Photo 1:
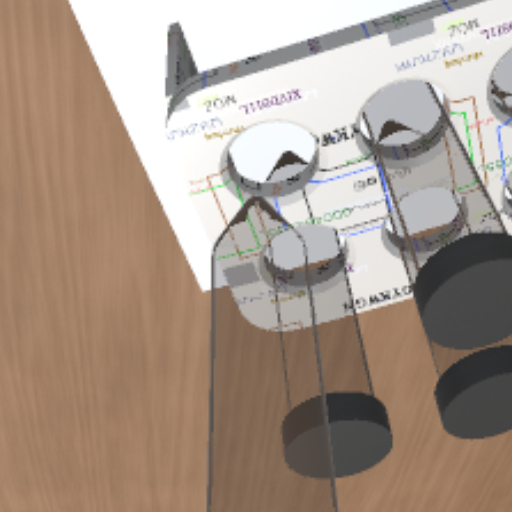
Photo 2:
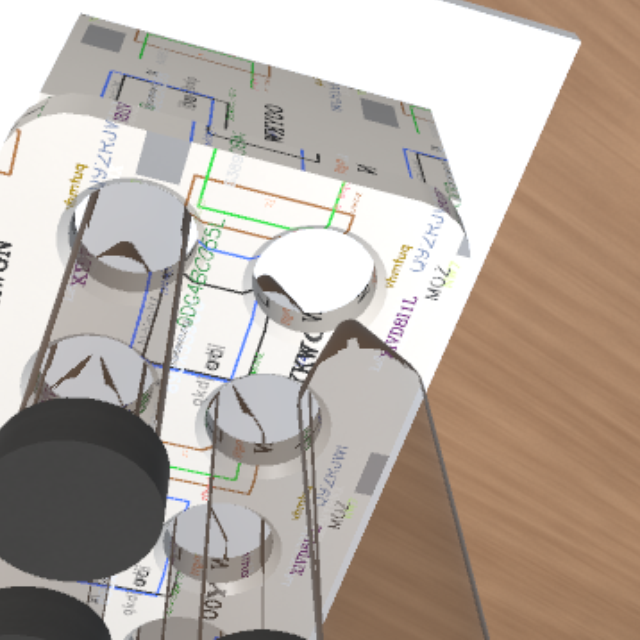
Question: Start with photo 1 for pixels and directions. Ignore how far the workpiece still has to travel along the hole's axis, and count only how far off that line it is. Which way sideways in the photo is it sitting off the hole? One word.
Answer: left
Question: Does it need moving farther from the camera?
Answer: Yes.
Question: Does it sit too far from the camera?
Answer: No.
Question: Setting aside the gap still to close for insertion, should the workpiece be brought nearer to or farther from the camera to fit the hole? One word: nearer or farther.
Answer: farther
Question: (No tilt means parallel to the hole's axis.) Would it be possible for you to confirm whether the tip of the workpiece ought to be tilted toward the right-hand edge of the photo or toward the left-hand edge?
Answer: It ought to be tilted toward the left-hand edge.
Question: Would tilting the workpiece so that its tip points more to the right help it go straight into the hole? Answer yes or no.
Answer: no
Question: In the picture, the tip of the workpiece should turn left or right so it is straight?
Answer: left
